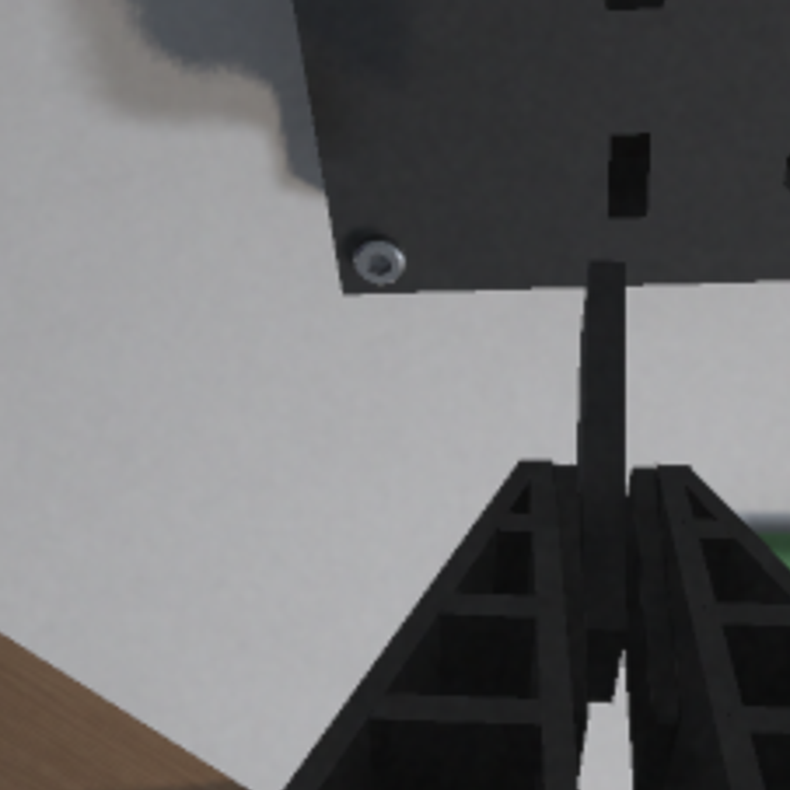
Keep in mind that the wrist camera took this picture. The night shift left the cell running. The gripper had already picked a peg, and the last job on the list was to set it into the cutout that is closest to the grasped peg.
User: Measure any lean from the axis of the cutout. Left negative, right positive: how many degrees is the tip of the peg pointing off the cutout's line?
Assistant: 2°
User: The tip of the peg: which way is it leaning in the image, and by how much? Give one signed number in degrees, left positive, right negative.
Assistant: -2°
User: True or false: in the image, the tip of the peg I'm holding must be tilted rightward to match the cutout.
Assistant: False
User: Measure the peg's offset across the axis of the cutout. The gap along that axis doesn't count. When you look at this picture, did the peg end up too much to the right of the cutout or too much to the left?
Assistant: left
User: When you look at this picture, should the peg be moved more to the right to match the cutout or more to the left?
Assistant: right
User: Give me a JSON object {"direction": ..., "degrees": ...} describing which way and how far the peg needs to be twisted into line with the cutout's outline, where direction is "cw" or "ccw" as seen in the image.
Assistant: {"direction": "ccw", "degrees": 5}
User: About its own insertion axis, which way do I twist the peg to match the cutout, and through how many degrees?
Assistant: Counterclockwise, through 5 degrees.
